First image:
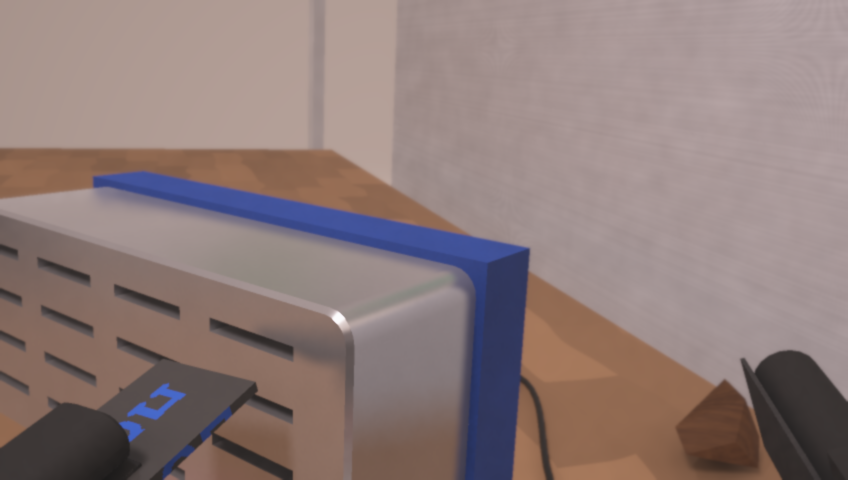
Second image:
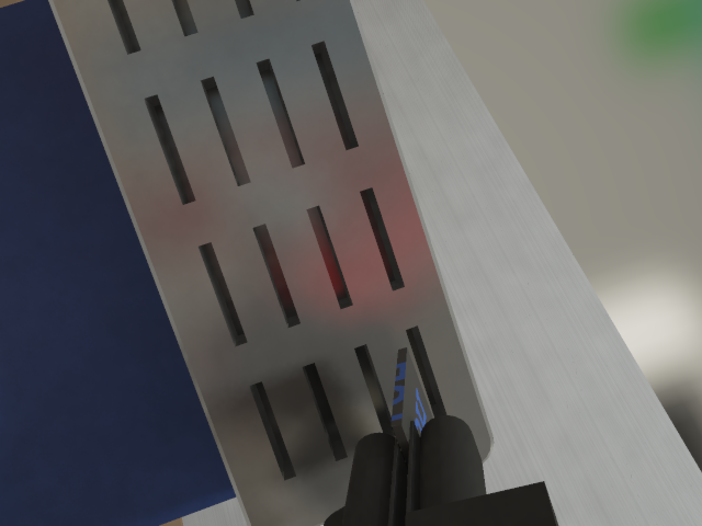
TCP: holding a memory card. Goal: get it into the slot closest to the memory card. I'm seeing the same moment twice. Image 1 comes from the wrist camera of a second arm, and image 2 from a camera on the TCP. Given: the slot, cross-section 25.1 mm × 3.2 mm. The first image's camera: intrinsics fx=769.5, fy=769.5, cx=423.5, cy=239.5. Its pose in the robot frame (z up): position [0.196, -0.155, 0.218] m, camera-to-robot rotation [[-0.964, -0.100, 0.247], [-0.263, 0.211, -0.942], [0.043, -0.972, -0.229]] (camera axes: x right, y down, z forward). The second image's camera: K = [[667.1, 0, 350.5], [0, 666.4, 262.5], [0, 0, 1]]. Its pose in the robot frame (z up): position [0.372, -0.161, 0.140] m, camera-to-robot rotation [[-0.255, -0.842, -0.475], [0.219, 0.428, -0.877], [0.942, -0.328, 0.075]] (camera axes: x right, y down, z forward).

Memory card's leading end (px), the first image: [209, 373]
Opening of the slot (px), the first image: [249, 338]
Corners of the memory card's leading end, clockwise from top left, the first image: [163, 358], [256, 381], [258, 390], [166, 366]
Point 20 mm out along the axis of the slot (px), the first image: [164, 367]
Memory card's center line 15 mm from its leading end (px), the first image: [152, 422]
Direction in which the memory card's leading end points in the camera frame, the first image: [0.47, -0.44, 0.77]
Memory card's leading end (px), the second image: [419, 393]
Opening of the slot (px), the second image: [427, 375]
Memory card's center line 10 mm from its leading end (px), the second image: [419, 416]
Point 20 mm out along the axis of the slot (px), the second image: [448, 399]
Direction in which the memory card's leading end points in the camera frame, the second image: [0.11, -0.31, 0.94]
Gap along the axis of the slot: 10 mm
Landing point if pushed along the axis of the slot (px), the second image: [410, 381]
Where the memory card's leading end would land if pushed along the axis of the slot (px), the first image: [249, 358]
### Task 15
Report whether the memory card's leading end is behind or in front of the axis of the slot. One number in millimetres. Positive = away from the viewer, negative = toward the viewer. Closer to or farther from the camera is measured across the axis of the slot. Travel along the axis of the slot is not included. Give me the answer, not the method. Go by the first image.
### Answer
2
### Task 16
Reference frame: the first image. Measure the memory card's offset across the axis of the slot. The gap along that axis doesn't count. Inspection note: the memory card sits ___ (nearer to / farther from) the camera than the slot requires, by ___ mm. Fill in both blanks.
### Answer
Farther from, 2 mm
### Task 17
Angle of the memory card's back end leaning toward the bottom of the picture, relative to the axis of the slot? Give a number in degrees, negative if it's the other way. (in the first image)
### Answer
18
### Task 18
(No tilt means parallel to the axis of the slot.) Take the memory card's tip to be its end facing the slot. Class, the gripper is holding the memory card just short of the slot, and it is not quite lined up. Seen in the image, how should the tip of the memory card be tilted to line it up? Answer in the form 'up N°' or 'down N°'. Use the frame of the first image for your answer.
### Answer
down 18°
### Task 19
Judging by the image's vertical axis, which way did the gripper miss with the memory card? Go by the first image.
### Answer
Down
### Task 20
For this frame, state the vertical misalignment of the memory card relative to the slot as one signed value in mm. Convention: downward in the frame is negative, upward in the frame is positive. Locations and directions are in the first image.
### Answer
-4 mm
